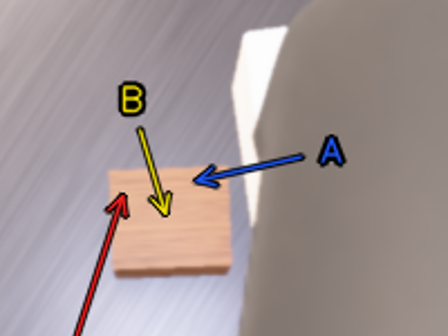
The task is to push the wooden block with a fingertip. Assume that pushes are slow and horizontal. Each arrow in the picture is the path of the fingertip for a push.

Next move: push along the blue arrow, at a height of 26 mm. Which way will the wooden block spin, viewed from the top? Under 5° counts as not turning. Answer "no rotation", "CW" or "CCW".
CCW
